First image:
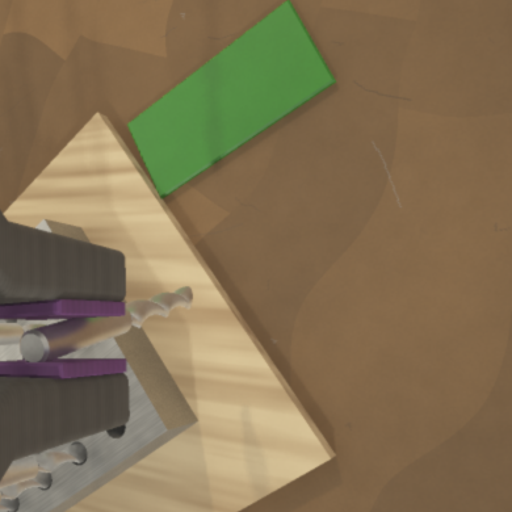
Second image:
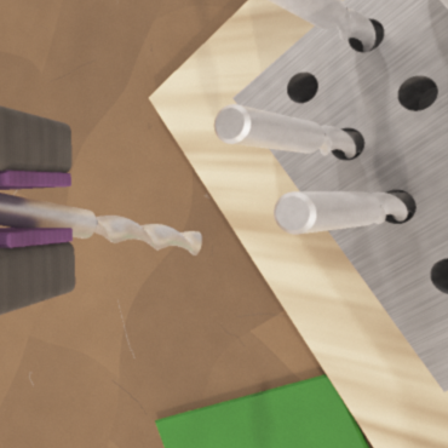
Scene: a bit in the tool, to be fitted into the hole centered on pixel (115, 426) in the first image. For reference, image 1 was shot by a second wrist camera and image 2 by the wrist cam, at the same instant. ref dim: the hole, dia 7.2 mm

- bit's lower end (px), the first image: (188, 297)
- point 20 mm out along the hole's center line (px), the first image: (74, 436)
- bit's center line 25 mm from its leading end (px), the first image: (148, 310)
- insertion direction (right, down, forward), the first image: [0.56, 0.02, 0.83]
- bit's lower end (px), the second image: (196, 243)
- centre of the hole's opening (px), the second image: (302, 87)
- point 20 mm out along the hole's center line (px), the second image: (264, 75)
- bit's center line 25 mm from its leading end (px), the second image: (132, 232)
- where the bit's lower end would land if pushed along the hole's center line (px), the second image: (204, 242)
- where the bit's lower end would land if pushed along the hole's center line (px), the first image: (193, 297)
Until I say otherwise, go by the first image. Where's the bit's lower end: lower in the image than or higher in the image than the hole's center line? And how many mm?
higher, 33.4 mm
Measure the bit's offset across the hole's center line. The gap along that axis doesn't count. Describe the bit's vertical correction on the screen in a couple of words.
Move it down
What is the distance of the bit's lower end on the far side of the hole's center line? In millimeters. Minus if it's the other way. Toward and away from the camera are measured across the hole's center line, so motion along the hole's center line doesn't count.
-29.6
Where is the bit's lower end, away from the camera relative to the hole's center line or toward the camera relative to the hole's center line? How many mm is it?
toward, 29.6 mm
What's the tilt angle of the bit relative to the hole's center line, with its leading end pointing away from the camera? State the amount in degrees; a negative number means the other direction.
4
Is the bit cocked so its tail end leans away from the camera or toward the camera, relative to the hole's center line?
toward
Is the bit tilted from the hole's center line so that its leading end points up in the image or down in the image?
up
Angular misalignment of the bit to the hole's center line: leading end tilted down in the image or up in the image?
up
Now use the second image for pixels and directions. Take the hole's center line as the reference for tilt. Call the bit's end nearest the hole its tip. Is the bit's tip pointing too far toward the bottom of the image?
Yes
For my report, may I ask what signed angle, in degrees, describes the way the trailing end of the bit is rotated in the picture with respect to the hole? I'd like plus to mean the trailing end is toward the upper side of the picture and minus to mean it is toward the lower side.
+9°
